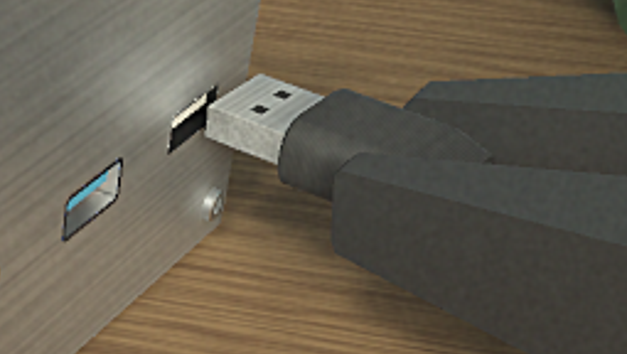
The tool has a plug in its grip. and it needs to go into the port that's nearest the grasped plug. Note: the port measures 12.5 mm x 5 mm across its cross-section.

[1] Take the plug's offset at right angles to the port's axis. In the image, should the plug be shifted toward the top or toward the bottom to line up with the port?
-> Toward the bottom
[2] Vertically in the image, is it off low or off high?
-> High
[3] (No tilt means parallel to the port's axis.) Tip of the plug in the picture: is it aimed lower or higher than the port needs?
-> higher
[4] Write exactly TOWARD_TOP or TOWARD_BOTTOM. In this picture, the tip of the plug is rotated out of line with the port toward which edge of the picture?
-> TOWARD_TOP
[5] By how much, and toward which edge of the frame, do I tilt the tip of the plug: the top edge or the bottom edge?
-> 3° toward the bottom edge
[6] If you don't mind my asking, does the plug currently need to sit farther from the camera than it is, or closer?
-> closer
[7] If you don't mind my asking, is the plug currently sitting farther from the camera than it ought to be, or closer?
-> farther
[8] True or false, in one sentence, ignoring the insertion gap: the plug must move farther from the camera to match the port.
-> False, it must not move farther from the camera.
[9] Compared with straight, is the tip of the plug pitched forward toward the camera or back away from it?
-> The tip is pitched back away from the camera.
